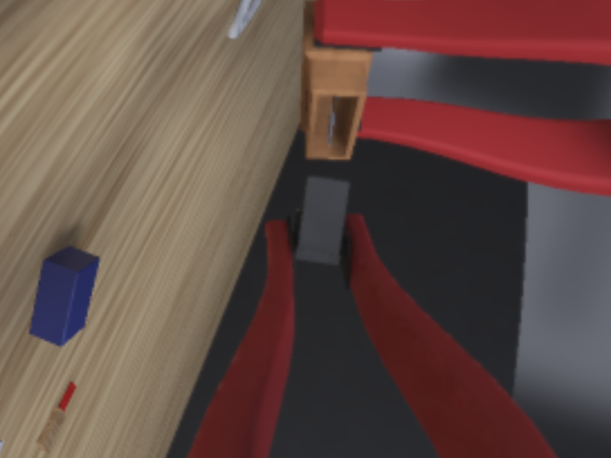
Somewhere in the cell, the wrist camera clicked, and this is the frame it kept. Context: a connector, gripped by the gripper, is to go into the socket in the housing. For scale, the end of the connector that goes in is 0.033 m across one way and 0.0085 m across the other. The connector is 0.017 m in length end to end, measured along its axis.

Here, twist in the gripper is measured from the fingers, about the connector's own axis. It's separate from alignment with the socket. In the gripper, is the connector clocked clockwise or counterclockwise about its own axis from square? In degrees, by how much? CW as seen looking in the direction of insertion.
Counterclockwise, 4°
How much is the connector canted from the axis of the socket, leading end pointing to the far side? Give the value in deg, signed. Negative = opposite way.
-19
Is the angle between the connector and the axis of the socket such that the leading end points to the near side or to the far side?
Near side
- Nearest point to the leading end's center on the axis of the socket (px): [333, 177]
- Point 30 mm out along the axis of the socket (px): [332, 253]
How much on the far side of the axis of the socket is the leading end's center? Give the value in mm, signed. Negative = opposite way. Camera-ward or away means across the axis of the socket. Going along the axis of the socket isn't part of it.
1.5
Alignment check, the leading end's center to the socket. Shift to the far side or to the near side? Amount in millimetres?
Near side, 1.5 mm
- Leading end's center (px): [326, 179]
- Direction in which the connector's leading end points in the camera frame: [0.14, -0.99, -0.10]
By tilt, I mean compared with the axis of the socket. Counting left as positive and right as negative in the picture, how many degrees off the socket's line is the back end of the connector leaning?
8°
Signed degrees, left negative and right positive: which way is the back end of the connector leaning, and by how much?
-8°
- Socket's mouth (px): [332, 129]
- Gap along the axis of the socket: 12.1 mm
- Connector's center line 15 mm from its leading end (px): [316, 243]
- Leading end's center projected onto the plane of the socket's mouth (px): [326, 132]
